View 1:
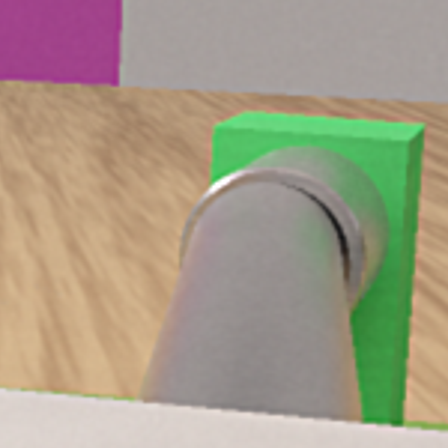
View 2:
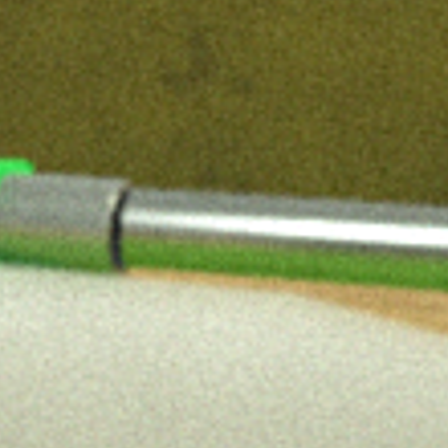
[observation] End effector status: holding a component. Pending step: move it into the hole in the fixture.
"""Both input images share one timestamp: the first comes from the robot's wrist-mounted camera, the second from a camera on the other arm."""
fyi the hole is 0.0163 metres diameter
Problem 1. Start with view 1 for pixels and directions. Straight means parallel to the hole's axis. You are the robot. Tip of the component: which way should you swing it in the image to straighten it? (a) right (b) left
a
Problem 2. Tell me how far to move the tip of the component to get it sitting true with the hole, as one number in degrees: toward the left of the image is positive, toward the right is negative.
-8°
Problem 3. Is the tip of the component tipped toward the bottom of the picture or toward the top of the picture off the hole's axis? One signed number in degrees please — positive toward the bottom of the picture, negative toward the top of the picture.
-1
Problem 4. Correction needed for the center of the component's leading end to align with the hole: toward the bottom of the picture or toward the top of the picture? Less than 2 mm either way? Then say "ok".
ok
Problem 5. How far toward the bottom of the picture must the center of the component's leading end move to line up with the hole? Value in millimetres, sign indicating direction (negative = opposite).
1
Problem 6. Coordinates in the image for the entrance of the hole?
(271, 261)
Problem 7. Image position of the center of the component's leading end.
(264, 258)
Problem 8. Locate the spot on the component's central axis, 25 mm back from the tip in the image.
(260, 299)
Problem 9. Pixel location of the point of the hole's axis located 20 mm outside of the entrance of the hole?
(240, 291)
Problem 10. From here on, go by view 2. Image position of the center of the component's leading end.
(130, 228)
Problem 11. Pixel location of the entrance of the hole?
(125, 230)
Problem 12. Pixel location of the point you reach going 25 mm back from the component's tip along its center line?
(258, 237)
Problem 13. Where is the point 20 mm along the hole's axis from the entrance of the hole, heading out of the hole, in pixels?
(223, 238)
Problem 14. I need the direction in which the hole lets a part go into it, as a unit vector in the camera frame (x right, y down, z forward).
[-0.91, -0.08, 0.40]
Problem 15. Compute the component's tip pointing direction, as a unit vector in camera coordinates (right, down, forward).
[-0.96, -0.07, 0.27]
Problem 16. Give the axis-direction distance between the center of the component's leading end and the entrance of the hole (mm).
1
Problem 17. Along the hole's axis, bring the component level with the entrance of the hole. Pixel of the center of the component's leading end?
(124, 228)
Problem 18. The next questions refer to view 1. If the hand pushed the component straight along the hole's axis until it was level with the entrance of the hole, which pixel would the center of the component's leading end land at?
(266, 256)
